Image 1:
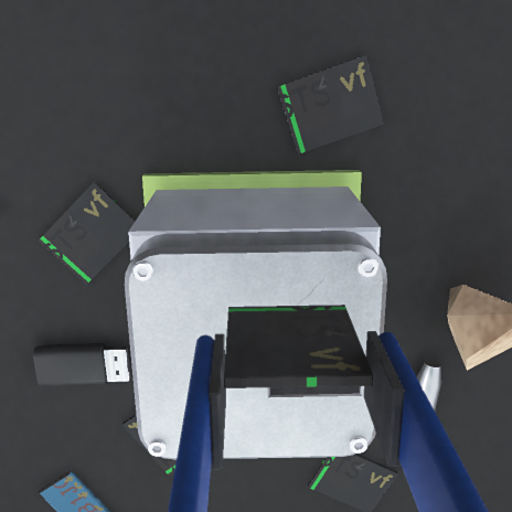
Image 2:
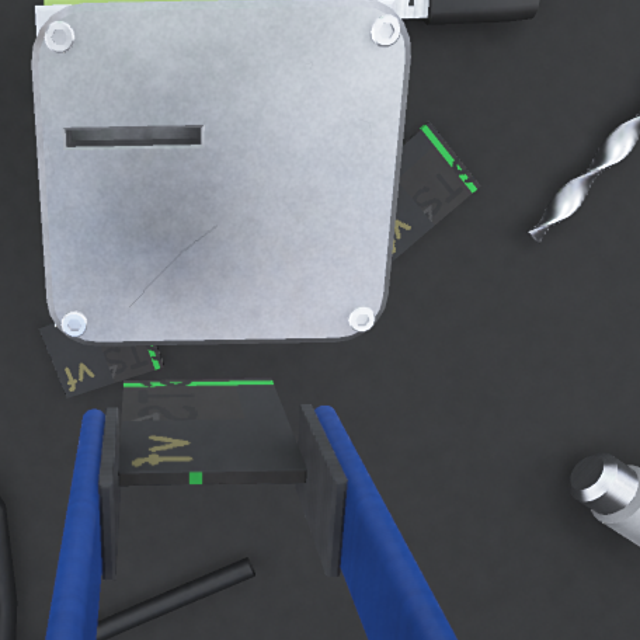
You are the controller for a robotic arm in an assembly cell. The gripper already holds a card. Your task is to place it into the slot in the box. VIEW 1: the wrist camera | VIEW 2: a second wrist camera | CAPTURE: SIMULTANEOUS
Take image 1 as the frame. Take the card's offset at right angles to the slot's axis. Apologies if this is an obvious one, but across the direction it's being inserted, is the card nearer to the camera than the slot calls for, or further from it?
nearer

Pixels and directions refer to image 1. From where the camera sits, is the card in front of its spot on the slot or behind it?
in front

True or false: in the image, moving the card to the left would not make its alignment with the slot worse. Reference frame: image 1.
False

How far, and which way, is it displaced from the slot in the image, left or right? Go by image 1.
3.0 mm left
